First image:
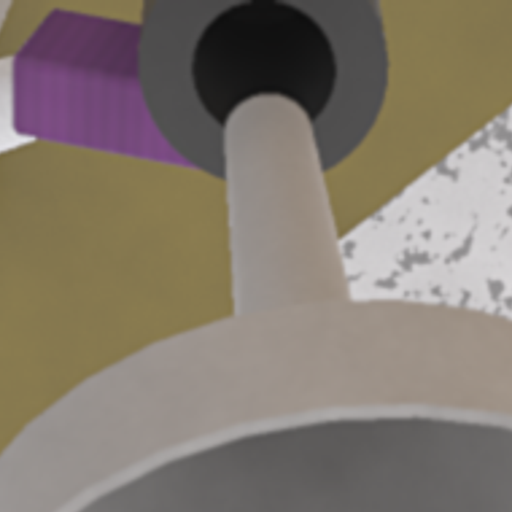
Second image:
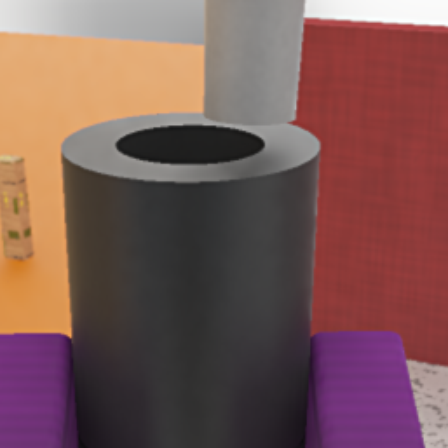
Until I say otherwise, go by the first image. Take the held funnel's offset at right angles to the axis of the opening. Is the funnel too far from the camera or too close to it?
Too far from the camera, by 5.2 mm.

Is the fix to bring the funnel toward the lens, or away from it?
Toward the lens, 5.2 mm.

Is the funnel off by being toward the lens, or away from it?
Away from the lens, 5.2 mm.

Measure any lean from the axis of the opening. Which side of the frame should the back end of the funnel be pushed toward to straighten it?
Left

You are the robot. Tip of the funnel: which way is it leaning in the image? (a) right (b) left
b

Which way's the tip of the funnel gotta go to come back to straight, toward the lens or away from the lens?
Away

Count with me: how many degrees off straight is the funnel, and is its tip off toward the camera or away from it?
2.2 degrees, toward the camera.

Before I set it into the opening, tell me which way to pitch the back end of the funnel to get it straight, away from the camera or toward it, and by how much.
Toward the camera by 2.2°
